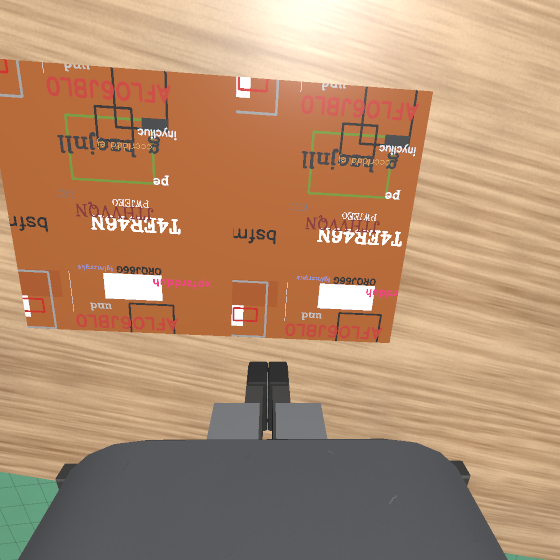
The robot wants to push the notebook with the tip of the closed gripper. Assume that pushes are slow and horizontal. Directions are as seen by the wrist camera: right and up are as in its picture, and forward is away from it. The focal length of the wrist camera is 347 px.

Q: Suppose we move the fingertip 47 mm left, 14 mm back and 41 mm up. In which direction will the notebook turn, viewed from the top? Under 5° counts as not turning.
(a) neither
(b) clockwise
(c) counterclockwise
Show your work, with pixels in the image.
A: The push goes from (267, 384) to (149, 294).
In the image, it goes mostly left.
The center of mass is at (215, 217).
The push's line passes below the center of mass.
Pushing left, below the center of mass, turns it clockwise.
Answer: b
